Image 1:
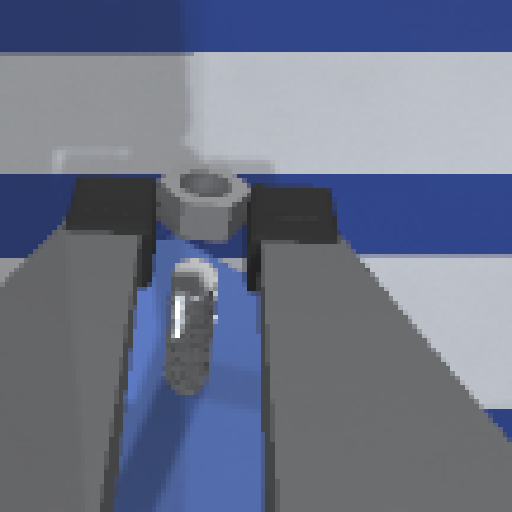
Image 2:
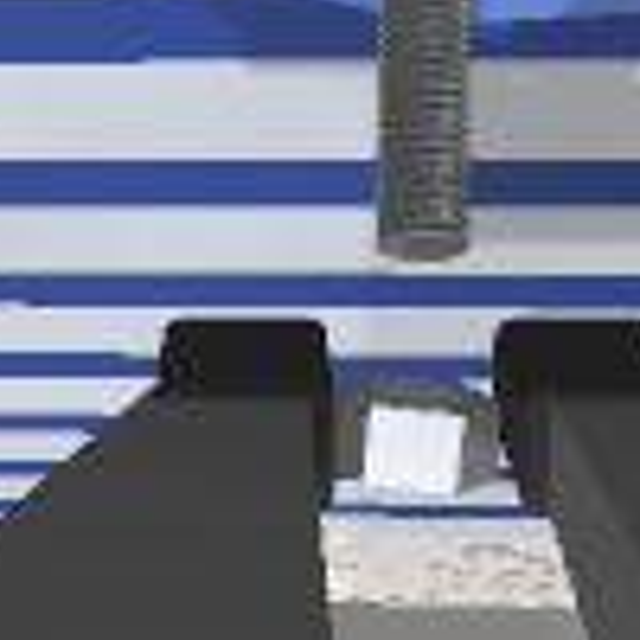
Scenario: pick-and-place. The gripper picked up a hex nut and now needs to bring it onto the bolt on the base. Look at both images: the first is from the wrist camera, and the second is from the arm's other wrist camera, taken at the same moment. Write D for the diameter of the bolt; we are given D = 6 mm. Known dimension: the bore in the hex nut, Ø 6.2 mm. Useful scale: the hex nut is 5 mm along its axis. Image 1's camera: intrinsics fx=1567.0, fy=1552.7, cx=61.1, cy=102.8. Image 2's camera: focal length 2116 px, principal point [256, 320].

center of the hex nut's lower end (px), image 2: [417, 390]
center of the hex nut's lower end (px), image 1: [199, 220]
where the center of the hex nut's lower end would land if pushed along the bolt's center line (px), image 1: [196, 259]
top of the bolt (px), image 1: [194, 277]
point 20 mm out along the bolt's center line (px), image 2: [419, 577]
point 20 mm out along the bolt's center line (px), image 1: [203, 178]
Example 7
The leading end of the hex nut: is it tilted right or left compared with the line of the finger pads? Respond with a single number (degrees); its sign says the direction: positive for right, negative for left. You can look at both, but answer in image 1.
-5.4
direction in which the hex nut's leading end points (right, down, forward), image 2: [0.09, -0.98, -0.17]
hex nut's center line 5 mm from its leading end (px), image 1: [205, 185]
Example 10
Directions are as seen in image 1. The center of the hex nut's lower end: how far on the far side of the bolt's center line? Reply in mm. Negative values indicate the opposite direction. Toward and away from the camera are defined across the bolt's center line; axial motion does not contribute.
3
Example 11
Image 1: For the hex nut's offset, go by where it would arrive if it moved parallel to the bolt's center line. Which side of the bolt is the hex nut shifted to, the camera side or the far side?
The far side, 3 mm.
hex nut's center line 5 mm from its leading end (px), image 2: [408, 469]
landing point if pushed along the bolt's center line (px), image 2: [418, 262]
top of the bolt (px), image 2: [422, 250]
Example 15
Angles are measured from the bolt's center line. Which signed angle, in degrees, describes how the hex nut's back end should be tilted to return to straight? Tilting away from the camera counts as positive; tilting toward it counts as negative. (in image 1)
-23.6°
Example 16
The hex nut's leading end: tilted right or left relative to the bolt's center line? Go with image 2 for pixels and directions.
right
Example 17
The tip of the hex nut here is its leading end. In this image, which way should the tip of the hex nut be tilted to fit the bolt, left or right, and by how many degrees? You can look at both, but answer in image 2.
Left, 5.6 degrees
